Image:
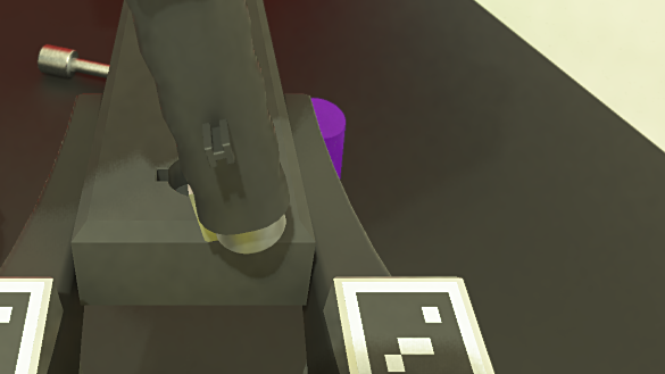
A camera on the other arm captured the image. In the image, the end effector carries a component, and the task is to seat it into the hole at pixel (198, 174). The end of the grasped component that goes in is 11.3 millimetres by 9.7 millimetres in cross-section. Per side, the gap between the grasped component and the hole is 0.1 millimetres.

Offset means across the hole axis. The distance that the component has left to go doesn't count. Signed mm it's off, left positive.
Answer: -8 mm

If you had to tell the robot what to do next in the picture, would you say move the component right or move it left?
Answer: I'd say move it left.

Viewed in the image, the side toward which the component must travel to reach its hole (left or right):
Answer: Left

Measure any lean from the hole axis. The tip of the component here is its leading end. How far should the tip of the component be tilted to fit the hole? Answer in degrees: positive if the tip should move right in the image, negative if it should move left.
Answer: -14°

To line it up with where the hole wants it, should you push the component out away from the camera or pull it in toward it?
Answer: Push out

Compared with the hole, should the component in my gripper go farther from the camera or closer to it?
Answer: It should go farther from the camera.

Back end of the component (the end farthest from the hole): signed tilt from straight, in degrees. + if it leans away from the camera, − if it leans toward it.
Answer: -2°

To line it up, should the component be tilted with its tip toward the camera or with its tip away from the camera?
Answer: Tilt it 2° with its tip toward the camera.

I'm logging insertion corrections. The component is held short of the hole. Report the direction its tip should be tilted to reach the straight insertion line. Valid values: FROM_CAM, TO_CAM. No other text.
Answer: TO_CAM
